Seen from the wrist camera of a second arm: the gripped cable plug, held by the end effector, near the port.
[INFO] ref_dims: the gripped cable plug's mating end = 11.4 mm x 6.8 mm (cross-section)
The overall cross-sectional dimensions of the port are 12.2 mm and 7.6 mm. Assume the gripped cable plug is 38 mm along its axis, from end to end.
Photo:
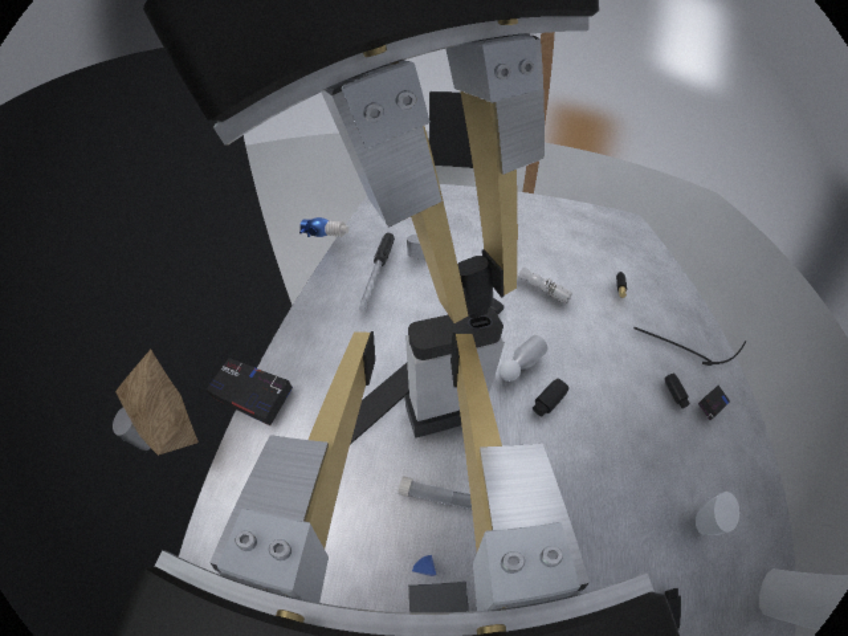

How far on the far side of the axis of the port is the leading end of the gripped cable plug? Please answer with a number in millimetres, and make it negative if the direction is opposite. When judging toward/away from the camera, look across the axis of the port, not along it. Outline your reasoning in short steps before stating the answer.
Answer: Tip at [478, 311], port at [480, 322]
Gap along the axis ≈ 9.1 mm
Pushed straight in, it lands at [476, 323]
Its miss has a component of 1.7 px closer to the camera
Scale that way ≈ 1.27 px/mm
Offset = 1.7 / 1.27 = 1.3 mm
Answer: -1.3
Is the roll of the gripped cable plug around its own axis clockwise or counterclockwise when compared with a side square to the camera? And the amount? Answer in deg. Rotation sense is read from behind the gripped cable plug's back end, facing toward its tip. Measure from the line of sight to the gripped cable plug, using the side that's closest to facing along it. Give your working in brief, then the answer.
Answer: Across its tip, its midline runs from [468, 315] to [488, 307]
Square to the camera, that would run from [468, 312] to [489, 309]
So it's rolled about 16° counterclockwise
Answer: Counterclockwise, 16 degrees
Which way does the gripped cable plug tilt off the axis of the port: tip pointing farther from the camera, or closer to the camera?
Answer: Farther
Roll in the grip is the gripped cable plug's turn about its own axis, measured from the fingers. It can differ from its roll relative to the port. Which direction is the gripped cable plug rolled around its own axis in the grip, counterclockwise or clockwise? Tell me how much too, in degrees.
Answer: Clockwise, 9 degrees
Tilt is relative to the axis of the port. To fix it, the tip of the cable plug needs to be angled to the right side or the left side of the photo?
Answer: It needs to be angled to the left side.
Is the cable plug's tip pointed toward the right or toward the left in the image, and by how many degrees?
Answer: Toward the right, 9°
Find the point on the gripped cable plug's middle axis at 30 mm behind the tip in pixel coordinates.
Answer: [473, 276]
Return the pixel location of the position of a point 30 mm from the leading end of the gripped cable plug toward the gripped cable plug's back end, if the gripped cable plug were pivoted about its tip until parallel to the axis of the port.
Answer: [485, 265]
